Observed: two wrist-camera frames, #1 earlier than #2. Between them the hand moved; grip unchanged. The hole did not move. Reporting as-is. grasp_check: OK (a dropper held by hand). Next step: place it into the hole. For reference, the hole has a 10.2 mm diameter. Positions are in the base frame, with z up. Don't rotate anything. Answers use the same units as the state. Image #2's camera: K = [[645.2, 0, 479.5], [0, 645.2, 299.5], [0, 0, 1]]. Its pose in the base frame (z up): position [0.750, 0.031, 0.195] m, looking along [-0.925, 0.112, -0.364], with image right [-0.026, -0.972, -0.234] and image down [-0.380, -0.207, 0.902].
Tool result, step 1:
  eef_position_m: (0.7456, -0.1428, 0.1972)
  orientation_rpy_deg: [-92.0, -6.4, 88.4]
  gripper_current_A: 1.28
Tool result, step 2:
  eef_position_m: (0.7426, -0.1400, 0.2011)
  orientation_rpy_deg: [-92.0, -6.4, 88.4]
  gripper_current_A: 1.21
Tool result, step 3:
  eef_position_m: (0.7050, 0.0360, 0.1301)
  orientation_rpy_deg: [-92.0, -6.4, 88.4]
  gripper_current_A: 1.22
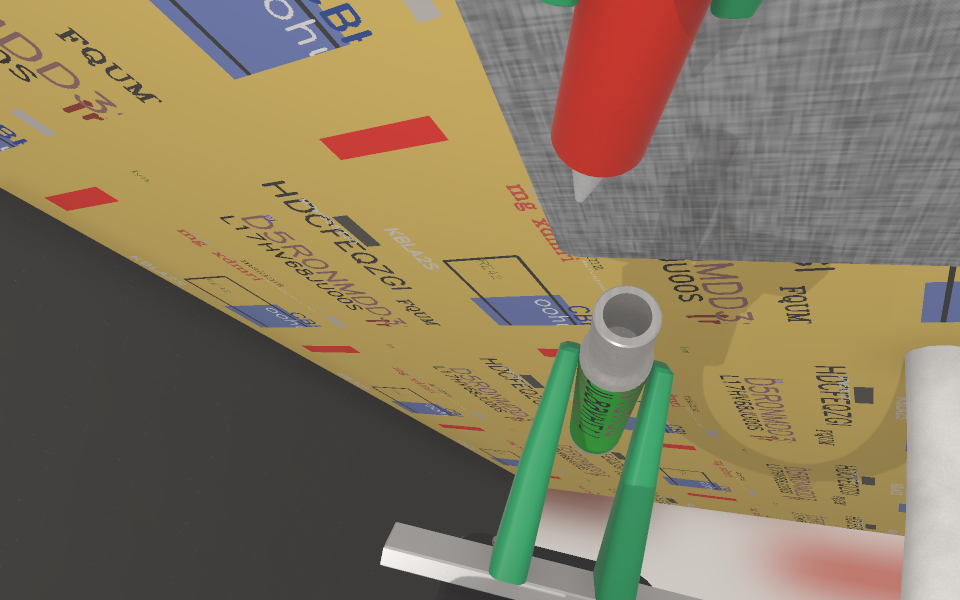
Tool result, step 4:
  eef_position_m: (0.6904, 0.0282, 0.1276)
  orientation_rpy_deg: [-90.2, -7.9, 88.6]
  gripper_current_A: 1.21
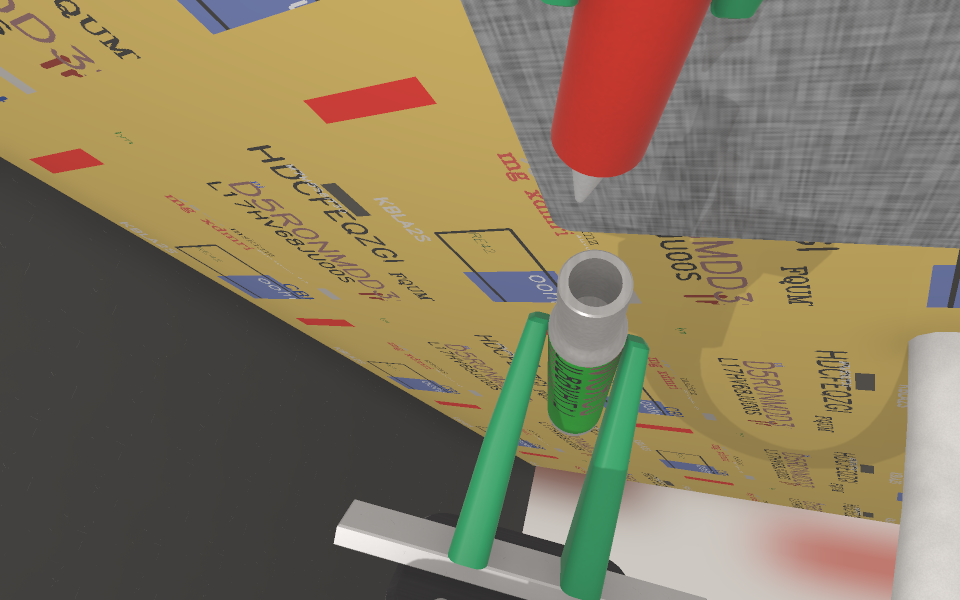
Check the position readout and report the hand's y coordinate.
0.0282 m
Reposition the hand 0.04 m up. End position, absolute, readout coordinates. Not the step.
(0.6904, 0.0282, 0.1676)
